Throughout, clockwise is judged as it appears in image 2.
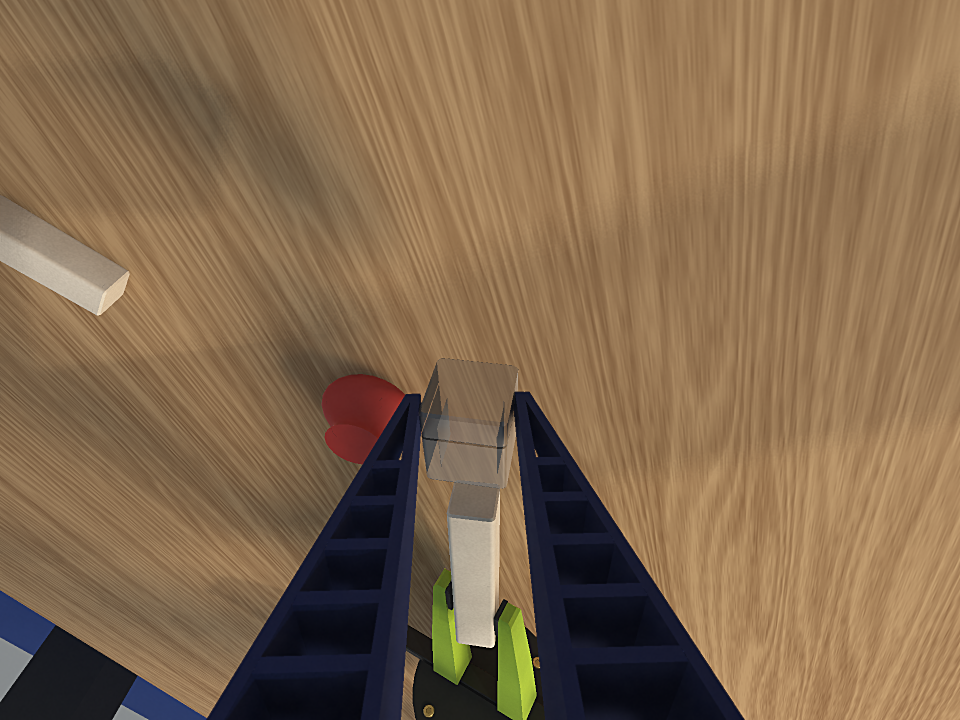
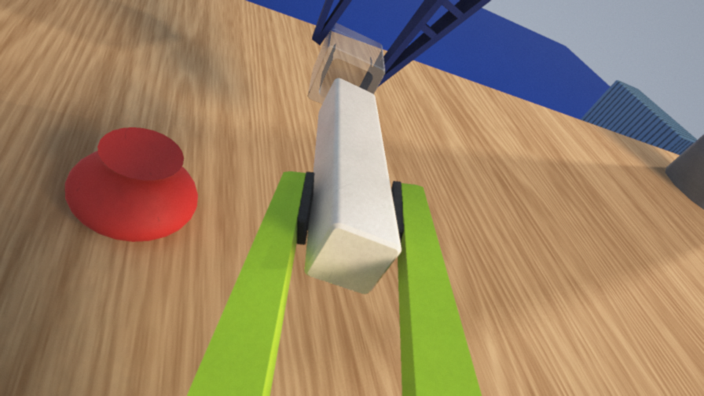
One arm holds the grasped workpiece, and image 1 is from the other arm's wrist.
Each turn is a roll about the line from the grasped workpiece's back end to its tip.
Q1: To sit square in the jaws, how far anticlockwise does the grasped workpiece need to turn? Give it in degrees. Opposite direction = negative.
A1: 21
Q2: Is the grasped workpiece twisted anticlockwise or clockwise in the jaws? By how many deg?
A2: clockwise, 21°
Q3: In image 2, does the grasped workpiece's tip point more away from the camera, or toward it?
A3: away
